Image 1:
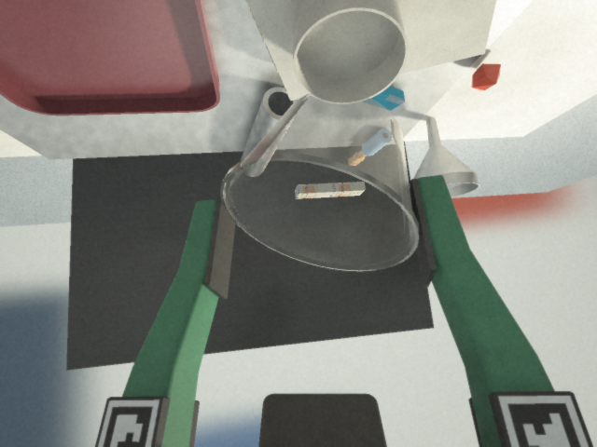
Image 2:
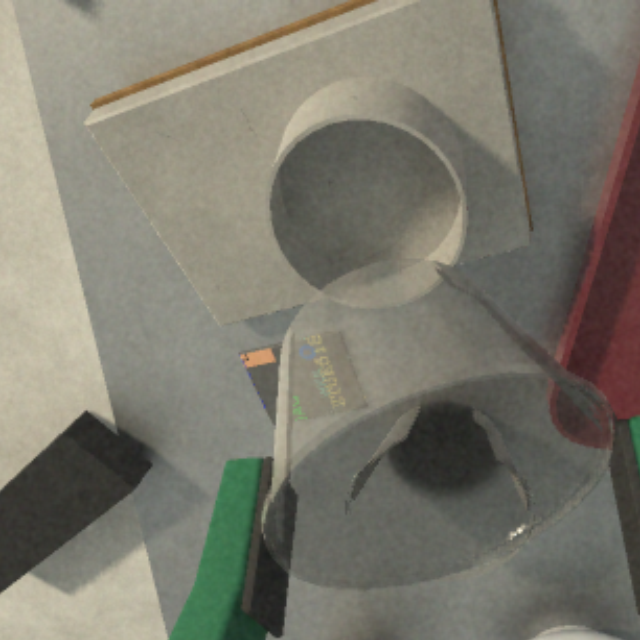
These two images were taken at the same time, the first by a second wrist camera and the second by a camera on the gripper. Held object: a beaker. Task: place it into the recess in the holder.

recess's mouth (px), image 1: (349, 63)
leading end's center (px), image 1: (341, 140)
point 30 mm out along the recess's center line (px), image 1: (354, 110)
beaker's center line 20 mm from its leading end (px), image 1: (330, 176)
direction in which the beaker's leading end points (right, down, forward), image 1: [0.28, -0.84, 0.47]
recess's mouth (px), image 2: (366, 224)
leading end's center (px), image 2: (389, 353)
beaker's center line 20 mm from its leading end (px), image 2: (413, 416)
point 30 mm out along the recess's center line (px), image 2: (359, 287)
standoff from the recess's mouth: 50 mm
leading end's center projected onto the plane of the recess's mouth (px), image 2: (396, 238)
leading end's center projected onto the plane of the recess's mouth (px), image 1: (333, 56)
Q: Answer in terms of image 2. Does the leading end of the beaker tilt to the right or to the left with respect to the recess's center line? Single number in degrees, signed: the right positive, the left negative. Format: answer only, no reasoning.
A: -18
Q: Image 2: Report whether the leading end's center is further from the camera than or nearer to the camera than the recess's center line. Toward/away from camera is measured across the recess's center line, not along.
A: further
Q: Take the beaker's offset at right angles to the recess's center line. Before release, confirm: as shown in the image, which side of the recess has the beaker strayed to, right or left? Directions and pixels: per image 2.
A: Right
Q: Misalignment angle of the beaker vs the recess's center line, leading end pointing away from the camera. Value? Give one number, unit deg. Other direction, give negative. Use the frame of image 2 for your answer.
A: -3
